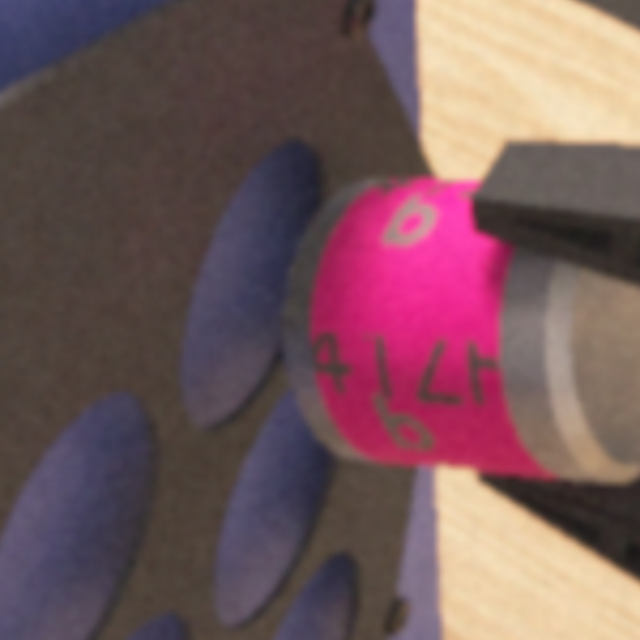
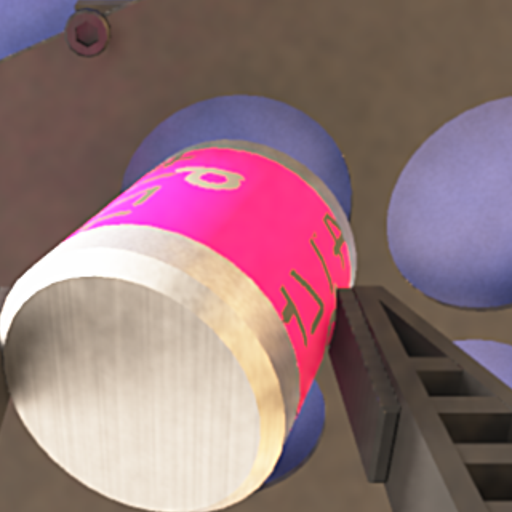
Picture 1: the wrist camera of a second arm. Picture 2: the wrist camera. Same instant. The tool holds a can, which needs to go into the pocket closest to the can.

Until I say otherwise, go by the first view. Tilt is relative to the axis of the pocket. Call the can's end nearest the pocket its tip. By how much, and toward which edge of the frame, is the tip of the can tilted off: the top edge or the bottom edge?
13° toward the bottom edge
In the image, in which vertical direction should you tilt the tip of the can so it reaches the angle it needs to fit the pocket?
Up
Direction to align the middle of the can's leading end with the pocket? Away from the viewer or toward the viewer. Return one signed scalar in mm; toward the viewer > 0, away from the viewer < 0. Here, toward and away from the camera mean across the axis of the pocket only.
0.2
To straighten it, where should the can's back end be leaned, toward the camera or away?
It should be leaned away from the camera.
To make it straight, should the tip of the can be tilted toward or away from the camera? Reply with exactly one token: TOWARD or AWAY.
TOWARD
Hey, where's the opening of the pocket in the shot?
(259, 284)
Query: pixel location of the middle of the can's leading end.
(358, 318)
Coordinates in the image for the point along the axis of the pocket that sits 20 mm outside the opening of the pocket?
(399, 332)
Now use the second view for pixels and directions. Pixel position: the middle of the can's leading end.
(242, 248)
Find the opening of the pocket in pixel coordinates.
(235, 211)
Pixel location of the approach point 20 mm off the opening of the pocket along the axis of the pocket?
(244, 266)
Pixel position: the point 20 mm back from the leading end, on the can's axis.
(194, 310)
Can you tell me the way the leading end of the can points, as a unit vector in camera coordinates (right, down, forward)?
[0.39, -0.47, 0.79]
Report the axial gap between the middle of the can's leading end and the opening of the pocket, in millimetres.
14.1
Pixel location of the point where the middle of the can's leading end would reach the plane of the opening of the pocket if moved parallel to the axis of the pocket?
(236, 211)
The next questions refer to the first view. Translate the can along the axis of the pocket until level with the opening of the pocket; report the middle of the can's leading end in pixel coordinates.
(259, 284)
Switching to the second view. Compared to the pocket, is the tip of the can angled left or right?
Right.
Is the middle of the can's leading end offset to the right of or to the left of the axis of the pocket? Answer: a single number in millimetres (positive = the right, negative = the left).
0.1
